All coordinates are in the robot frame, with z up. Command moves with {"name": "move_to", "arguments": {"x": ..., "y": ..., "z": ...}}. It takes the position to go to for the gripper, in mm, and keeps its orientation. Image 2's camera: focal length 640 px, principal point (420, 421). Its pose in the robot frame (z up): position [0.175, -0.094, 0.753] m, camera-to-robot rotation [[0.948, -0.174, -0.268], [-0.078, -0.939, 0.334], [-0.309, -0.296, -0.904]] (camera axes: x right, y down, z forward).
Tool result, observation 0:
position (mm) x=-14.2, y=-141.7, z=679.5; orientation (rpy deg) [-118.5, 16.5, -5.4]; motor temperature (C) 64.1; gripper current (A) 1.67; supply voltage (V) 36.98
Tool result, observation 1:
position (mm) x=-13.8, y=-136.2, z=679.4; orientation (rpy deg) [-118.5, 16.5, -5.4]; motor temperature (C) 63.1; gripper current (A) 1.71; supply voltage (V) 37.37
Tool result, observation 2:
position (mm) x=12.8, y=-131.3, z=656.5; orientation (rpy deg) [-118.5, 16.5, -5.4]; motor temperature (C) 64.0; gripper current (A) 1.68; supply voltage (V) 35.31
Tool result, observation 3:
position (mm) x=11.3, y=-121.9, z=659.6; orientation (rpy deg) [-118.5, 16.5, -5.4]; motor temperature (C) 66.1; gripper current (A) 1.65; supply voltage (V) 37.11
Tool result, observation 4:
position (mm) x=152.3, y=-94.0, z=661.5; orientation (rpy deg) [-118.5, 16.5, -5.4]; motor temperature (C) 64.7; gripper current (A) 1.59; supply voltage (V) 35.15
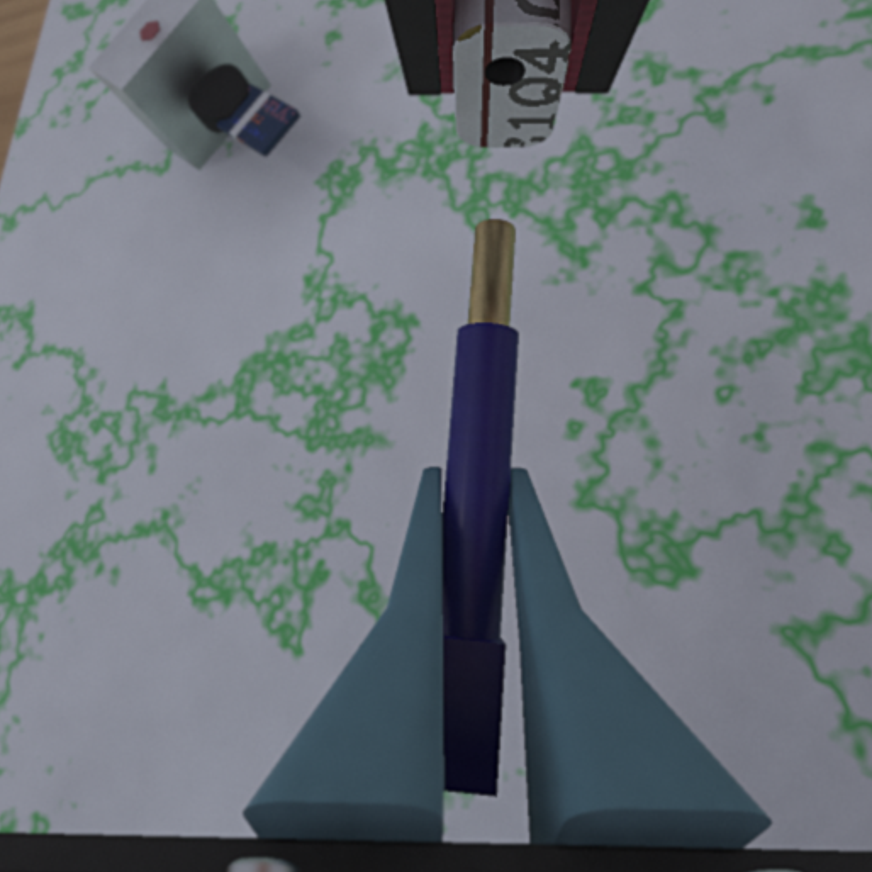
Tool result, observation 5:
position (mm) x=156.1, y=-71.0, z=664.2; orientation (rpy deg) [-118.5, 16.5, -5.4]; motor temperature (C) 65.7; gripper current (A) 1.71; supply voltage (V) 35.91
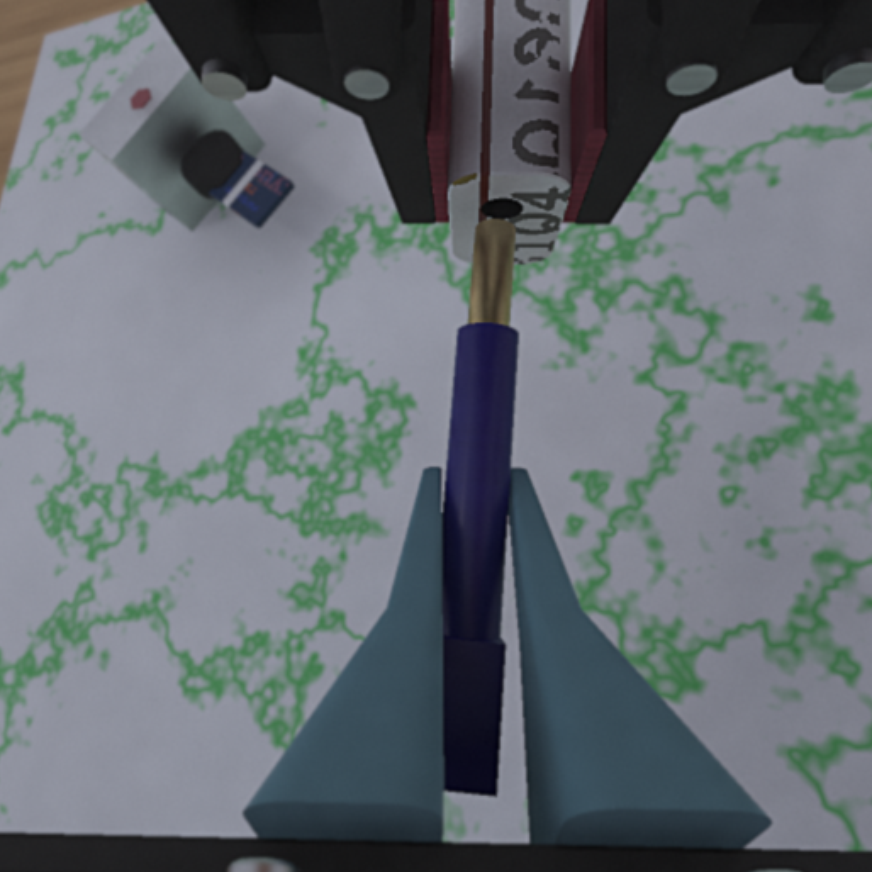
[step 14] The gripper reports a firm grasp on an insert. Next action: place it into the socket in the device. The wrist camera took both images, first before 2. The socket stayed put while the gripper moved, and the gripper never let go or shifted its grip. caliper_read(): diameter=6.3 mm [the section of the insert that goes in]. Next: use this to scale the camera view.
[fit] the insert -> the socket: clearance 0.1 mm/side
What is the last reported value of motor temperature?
65.7 C
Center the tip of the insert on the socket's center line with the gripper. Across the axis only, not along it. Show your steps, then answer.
Now at x=156.1, y=-71.0, z=664.2
Move by x=1.1, y=-0.3, z=0.7
x: 156.1 + 1.1 = 157.2
y: -71.0 - 0.3 = -71.3
z: 664.2 + 0.7 = 664.9
Answer: {"name": "move_to", "arguments": {"x": 157.2, "y": -71.3, "z": 664.9}}
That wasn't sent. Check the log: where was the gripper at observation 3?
x=11.3, y=-121.9, z=659.6
